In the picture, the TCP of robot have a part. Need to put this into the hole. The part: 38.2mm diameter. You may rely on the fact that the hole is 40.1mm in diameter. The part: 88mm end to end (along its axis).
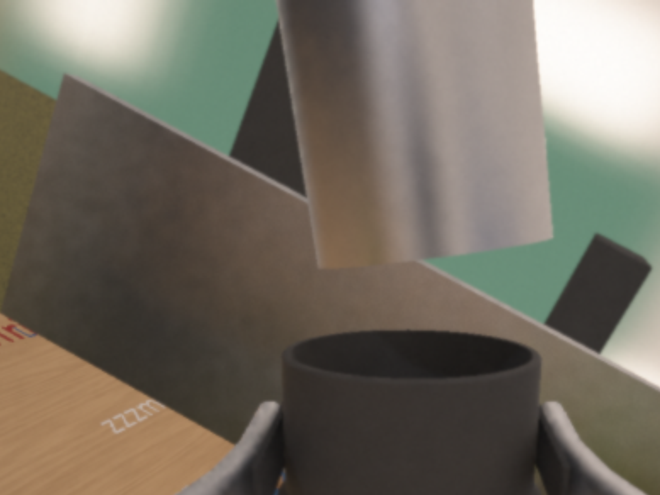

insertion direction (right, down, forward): [-0.01, 0.96, 0.27]
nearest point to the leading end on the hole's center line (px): (412, 252)
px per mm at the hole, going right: 6.0
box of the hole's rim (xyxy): [290, 330, 532, 378]
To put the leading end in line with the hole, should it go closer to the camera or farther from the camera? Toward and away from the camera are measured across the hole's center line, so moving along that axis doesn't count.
closer
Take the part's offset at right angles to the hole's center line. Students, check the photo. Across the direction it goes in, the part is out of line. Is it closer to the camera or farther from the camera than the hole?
Farther
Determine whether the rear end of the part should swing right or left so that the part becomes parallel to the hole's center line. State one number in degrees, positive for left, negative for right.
-8
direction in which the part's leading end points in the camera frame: [0.13, 0.96, 0.25]
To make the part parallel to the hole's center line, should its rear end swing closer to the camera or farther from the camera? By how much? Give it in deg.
1° closer
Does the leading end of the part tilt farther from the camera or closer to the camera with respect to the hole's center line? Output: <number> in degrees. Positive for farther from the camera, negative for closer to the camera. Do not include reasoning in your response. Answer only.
-1
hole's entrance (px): (411, 350)
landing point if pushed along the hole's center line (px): (432, 348)
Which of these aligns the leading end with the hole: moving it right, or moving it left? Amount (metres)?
0.0035 m left
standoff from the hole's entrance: 0.0160 m
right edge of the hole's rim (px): (532, 352)
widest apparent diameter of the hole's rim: 242 px
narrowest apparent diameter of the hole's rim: 49 px
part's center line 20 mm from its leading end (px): (418, 122)
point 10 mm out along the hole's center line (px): (412, 290)
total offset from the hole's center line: 0.0041 m
